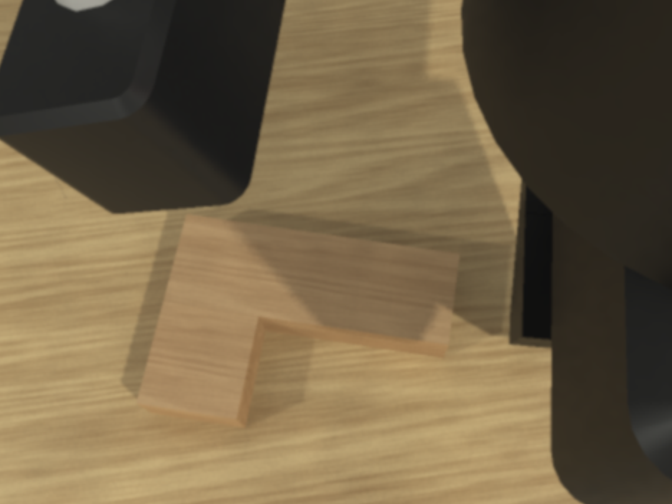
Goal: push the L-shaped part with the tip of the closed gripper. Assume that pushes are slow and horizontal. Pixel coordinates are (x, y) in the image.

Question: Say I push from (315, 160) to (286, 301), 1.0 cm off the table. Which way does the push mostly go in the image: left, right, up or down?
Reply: down

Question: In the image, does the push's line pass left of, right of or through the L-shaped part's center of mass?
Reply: Through it

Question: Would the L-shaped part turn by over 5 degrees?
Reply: No
